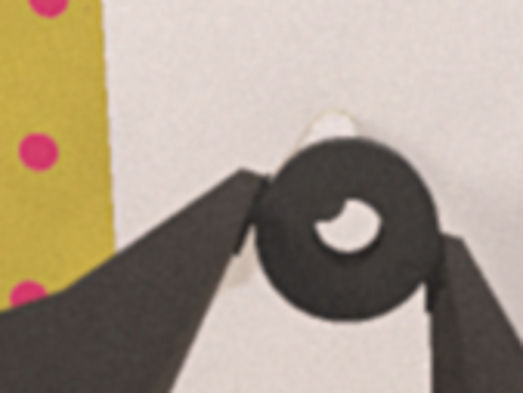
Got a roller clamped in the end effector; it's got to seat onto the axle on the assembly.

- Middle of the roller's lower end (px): (347, 219)
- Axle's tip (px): (323, 200)
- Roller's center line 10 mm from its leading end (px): (347, 233)
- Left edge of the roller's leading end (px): (261, 221)
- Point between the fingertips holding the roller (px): (348, 216)
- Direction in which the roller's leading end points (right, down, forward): [-0.08, -0.13, 0.99]
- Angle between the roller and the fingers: 14 degrees

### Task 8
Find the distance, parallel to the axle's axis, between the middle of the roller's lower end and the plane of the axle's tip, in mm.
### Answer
Unclear when looking along the axis: roughly 0 to 8 mm. A side view would settle it.
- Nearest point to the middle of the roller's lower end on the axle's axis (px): (323, 200)
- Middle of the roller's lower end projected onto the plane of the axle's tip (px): (347, 219)

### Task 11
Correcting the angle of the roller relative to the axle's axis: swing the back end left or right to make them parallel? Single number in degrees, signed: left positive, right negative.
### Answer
0

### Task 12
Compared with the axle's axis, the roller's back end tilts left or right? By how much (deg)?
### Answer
0 degrees

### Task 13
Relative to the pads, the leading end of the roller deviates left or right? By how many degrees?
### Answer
0 degrees

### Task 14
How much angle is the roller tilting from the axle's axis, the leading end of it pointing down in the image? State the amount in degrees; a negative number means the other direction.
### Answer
0

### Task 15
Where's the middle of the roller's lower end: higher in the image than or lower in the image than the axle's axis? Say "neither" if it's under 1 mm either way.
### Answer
Lower

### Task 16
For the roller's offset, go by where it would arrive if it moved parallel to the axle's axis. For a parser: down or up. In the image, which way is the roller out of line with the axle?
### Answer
down
